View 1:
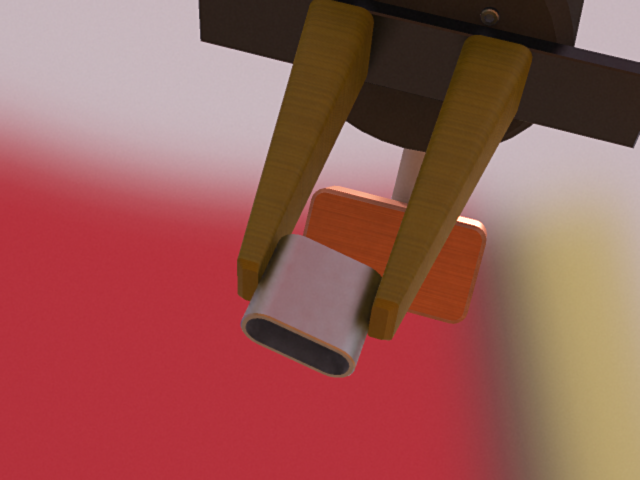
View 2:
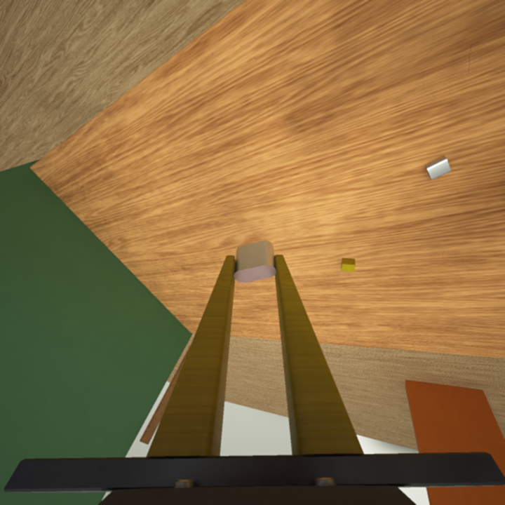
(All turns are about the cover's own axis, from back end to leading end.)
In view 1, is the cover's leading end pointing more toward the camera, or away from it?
toward
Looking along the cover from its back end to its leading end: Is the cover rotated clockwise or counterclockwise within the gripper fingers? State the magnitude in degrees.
counterclockwise, 15 deg
